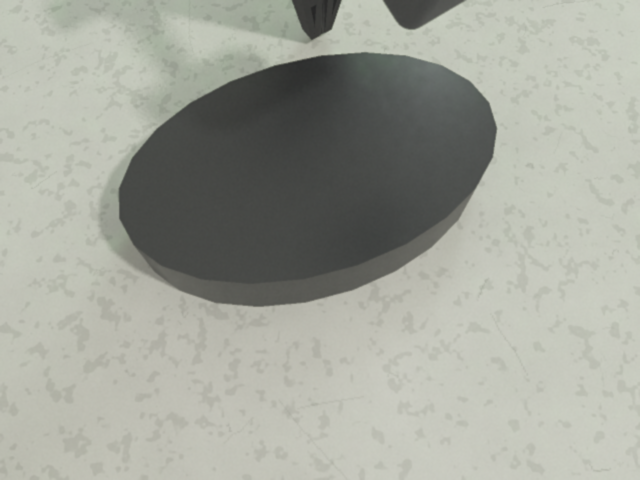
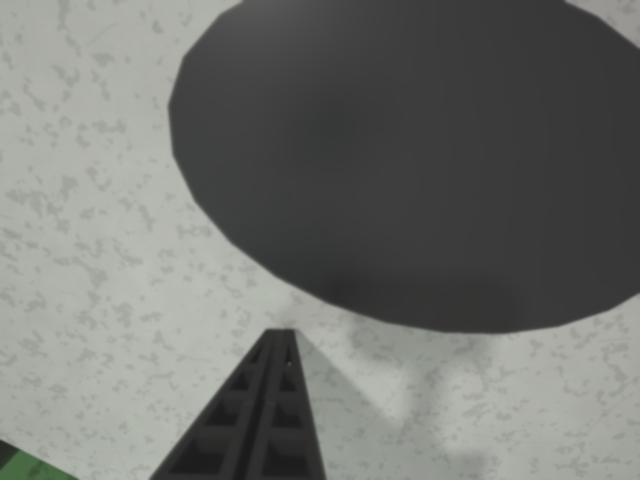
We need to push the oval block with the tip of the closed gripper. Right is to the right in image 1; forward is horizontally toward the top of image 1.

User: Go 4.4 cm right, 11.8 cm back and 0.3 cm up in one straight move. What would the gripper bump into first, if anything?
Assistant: The oval block
